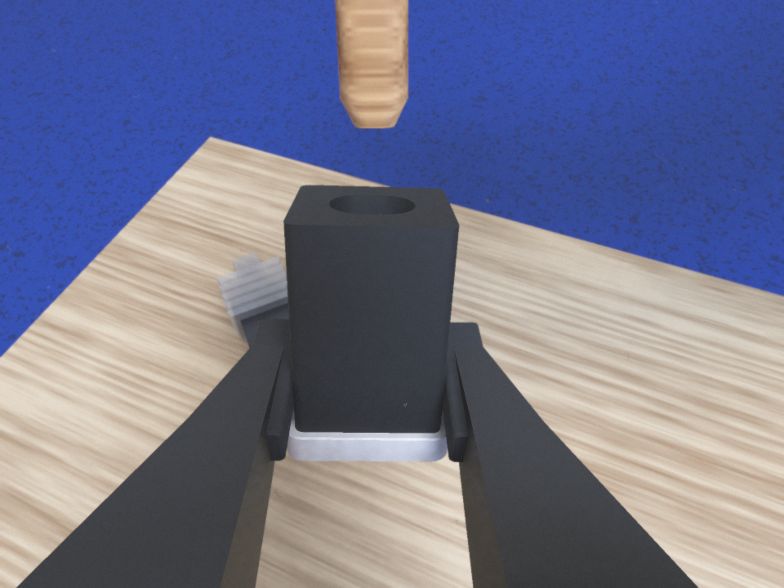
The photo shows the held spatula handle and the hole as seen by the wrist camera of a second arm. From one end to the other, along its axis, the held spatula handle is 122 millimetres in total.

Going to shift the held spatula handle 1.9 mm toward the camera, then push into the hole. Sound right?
Not yet. Swing the held spatula handle's tail end 3 degrees right, pivoting on its leading end. Then make that move, and guide it straight in.
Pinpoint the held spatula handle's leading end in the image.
[374, 126]
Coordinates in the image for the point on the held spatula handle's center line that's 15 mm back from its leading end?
[372, 12]
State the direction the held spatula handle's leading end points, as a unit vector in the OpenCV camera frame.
[0.01, 0.90, 0.43]
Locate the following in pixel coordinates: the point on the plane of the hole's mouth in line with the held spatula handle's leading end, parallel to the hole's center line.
[373, 200]
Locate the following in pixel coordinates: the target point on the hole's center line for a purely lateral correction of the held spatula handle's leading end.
[373, 128]
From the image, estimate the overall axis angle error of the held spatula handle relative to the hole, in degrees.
3 degrees
